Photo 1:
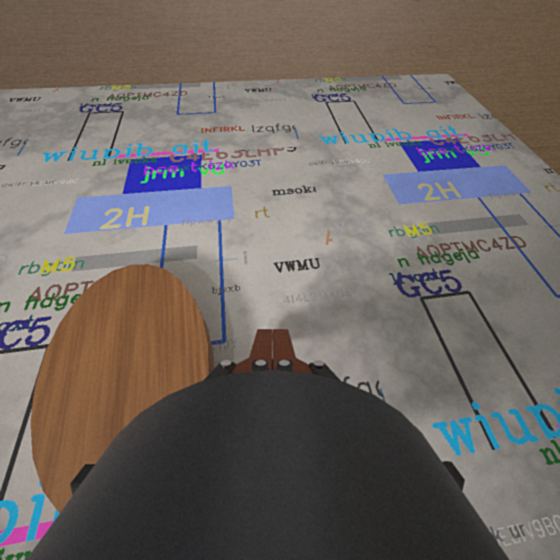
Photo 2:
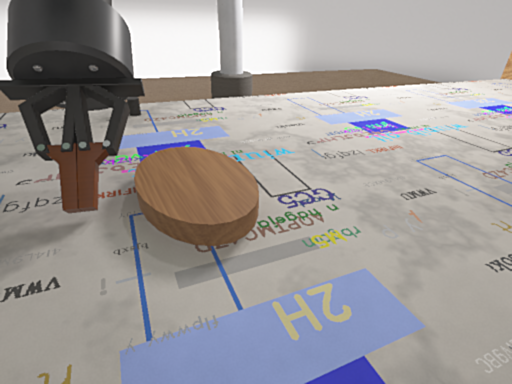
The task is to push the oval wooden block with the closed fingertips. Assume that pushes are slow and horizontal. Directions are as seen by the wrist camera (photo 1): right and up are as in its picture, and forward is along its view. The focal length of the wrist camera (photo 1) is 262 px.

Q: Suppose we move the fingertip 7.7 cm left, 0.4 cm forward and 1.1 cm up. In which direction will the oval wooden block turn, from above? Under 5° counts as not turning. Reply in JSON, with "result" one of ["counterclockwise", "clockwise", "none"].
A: {"result": "counterclockwise"}

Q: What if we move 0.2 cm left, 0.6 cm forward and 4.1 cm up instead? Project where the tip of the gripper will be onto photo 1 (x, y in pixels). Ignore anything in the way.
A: [269, 269]

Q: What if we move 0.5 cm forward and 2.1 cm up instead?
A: [272, 302]
